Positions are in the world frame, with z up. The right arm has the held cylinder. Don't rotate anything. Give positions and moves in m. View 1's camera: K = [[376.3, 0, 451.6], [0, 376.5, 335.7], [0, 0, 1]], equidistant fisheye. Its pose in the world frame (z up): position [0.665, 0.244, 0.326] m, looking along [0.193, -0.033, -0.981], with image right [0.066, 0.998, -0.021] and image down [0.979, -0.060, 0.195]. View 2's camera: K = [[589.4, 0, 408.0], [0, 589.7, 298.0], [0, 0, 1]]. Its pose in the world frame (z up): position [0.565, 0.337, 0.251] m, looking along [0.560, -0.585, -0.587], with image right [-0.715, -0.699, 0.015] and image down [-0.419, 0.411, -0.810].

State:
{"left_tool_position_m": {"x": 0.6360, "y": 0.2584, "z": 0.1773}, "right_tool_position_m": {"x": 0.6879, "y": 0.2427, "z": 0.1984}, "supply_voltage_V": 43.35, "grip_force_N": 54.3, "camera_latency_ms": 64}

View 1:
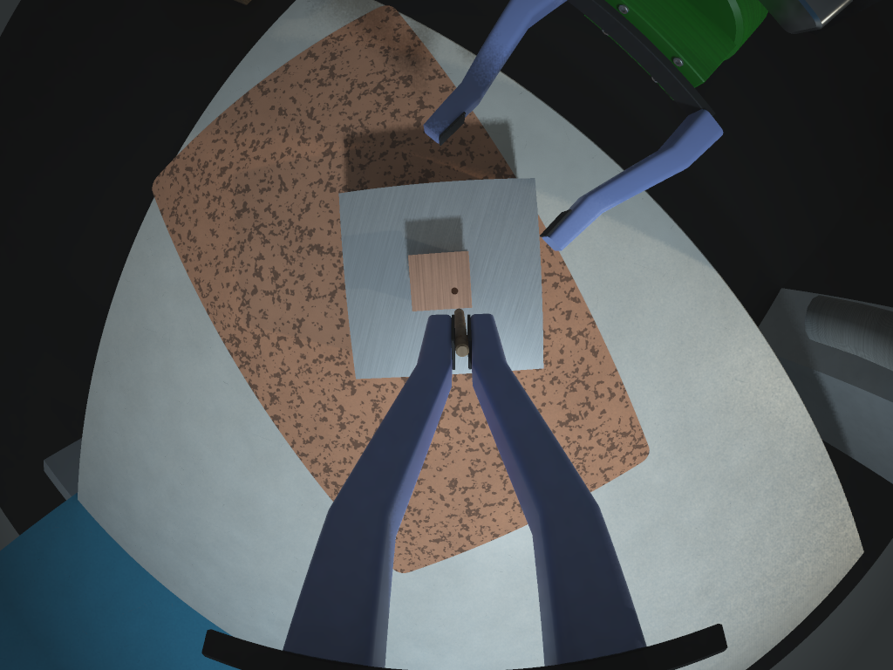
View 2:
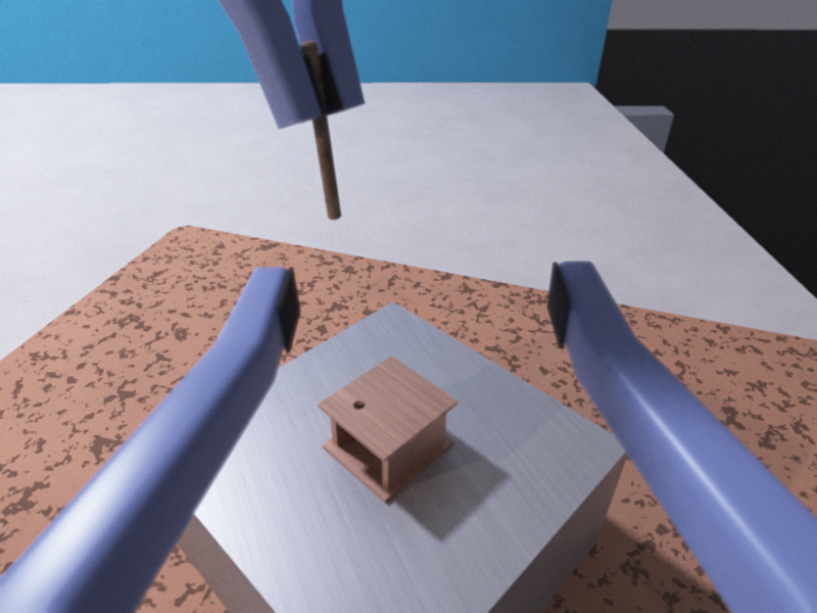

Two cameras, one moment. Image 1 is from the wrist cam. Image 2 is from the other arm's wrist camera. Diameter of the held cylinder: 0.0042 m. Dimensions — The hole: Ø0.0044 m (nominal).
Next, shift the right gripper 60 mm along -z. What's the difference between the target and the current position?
{"x": 0.0000, "y": 0.0000, "z": -0.0600}
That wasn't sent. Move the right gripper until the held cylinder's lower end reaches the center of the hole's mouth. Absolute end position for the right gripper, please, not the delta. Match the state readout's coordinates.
{"x": 0.6843, "y": 0.2400, "z": 0.1215}
